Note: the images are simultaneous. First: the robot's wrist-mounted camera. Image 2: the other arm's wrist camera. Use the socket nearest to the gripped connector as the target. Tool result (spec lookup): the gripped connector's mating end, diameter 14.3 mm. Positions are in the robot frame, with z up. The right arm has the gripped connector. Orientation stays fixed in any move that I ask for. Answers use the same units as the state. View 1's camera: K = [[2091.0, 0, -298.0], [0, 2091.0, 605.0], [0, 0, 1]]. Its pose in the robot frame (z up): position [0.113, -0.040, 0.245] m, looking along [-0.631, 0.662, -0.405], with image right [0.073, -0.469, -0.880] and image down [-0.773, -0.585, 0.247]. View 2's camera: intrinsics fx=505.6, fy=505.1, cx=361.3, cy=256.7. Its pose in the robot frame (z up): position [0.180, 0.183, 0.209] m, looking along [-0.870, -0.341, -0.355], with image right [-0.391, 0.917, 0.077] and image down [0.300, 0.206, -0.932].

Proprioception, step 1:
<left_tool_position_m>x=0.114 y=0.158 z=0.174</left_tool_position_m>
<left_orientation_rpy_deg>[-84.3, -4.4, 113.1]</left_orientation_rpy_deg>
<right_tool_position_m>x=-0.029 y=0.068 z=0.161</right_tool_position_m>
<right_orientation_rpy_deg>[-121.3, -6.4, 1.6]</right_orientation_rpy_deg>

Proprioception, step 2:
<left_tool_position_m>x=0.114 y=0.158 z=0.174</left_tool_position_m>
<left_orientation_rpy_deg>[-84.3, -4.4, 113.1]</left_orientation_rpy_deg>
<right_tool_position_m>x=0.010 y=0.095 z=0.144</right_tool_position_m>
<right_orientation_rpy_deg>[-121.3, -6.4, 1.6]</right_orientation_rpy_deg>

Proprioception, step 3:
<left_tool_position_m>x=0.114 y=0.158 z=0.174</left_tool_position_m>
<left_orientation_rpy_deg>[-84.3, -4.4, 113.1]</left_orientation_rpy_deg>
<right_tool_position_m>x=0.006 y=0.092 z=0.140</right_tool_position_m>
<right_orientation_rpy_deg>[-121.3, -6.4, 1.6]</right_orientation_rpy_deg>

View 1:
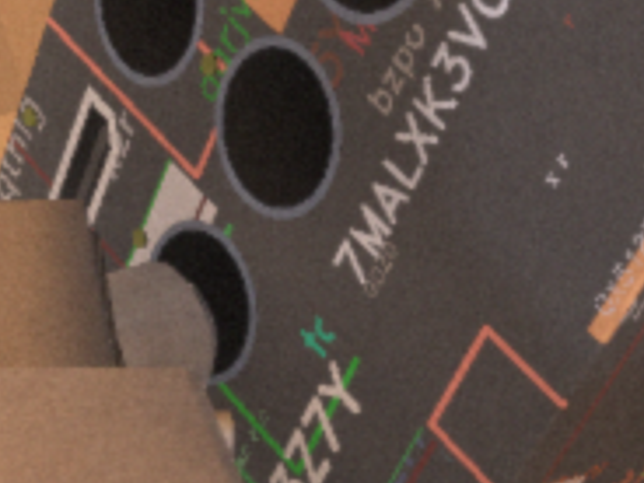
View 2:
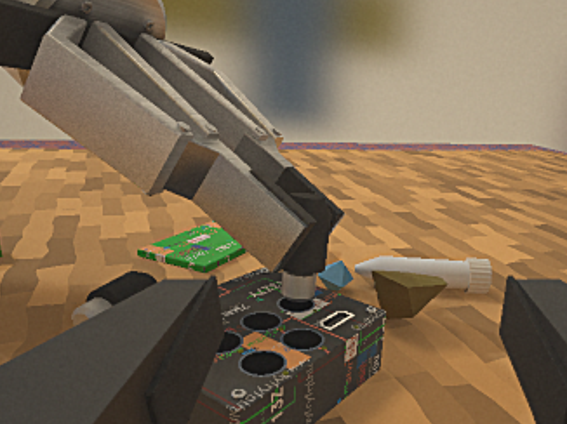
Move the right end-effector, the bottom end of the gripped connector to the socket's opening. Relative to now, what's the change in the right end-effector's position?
x=0.002 y=0.001 z=-0.002
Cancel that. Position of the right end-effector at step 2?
x=0.010 y=0.095 z=0.144
